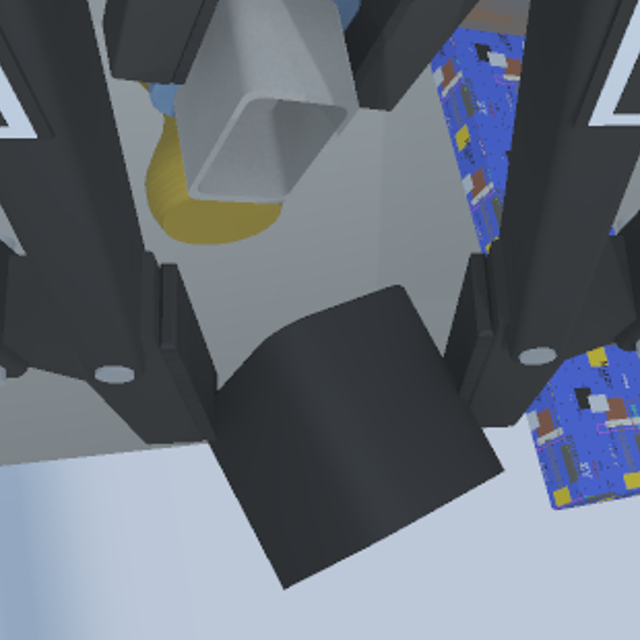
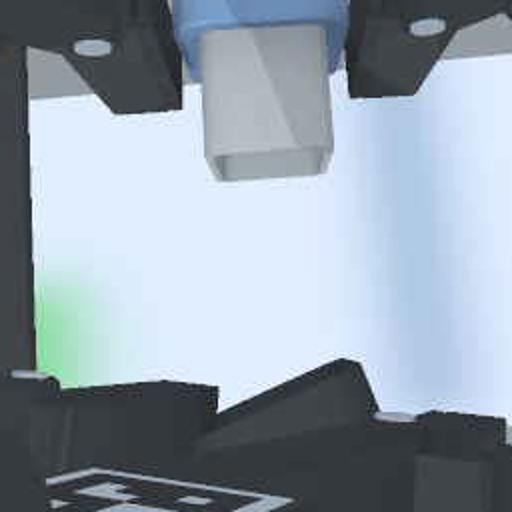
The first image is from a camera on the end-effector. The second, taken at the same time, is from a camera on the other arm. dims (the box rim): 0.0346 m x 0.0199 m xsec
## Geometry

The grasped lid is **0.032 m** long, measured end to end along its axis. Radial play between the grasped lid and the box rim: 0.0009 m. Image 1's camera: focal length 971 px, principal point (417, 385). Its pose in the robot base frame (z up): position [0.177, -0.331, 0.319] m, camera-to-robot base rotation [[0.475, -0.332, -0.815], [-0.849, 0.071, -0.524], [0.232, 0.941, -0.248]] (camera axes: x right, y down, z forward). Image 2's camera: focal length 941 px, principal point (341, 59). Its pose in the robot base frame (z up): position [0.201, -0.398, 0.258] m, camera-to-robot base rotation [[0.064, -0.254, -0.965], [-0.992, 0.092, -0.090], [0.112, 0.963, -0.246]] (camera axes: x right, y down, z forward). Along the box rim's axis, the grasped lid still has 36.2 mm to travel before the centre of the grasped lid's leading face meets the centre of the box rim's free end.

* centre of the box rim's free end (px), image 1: (269, 152)
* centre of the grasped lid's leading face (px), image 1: (294, 354)
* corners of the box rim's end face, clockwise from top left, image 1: (248, 87), (365, 101), (286, 204), (184, 198)
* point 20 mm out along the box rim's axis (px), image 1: (289, 259)
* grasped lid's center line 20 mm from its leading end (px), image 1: (353, 464)
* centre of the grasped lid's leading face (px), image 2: (275, 393)
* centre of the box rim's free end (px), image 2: (270, 165)
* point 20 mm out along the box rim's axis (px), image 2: (278, 288)
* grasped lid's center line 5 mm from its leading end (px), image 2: (287, 424)
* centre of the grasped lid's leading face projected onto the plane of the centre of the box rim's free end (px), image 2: (261, 167)
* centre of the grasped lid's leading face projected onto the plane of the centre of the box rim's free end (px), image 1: (258, 156)
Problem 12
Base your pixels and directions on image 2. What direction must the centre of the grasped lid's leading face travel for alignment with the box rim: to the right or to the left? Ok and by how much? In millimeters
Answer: 1.5 mm right
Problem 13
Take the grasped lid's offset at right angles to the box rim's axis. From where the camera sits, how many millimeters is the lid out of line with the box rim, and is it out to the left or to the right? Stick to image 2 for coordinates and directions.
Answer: 1.5 mm, to the left
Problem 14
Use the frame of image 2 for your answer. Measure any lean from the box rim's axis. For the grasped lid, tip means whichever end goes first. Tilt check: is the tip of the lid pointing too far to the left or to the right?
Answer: left
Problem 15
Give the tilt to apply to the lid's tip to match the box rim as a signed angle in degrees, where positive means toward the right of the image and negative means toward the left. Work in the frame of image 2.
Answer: +18°
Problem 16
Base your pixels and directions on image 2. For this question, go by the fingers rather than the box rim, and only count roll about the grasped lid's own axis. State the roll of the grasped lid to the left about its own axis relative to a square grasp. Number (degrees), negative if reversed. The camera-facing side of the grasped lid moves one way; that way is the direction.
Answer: -28
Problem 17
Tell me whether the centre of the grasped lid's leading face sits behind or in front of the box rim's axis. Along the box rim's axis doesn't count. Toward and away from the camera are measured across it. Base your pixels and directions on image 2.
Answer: behind
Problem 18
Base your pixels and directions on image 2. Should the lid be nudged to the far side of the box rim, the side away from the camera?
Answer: No
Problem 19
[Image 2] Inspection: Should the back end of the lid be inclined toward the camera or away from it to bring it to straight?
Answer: The back end should be inclined 2° away from the camera.
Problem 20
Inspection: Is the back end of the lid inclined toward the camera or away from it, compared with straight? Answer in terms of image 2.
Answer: The back end is inclined 2° toward the camera.
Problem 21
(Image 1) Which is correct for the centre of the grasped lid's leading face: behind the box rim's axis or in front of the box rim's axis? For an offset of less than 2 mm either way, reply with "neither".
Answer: neither
